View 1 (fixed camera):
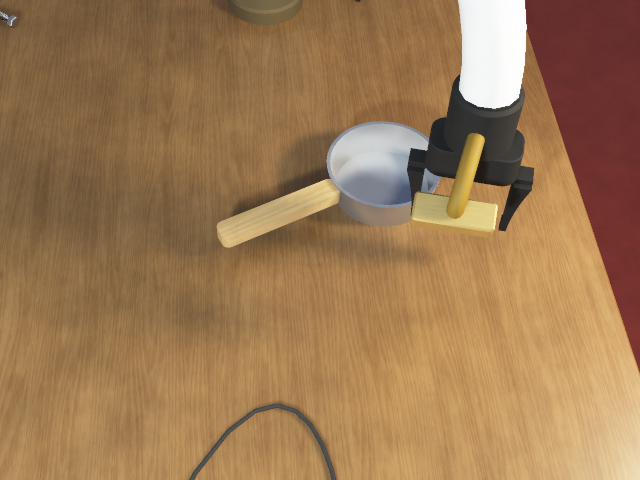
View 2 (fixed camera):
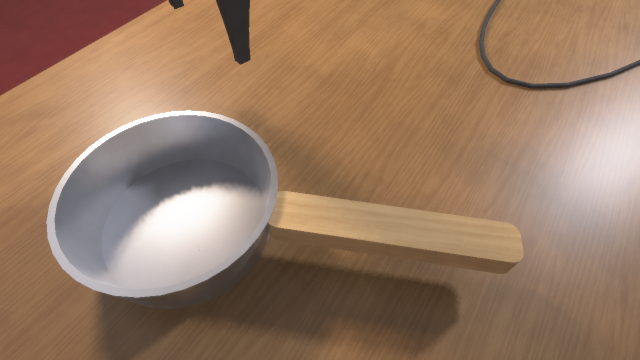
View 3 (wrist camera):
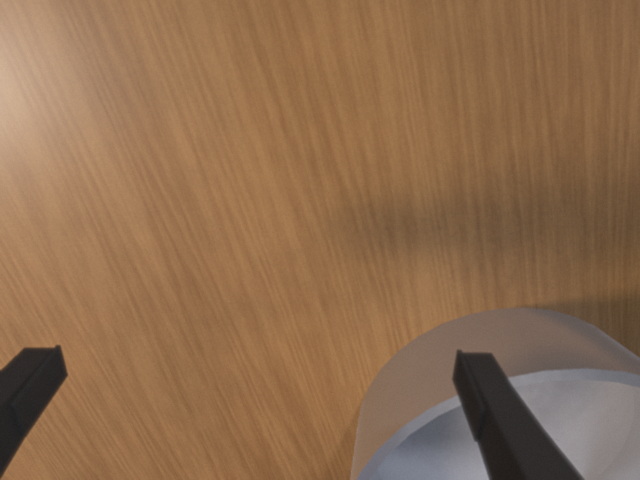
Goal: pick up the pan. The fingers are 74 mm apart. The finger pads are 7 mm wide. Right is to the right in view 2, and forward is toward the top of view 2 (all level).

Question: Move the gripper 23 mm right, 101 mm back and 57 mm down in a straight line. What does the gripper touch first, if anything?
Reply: The pan
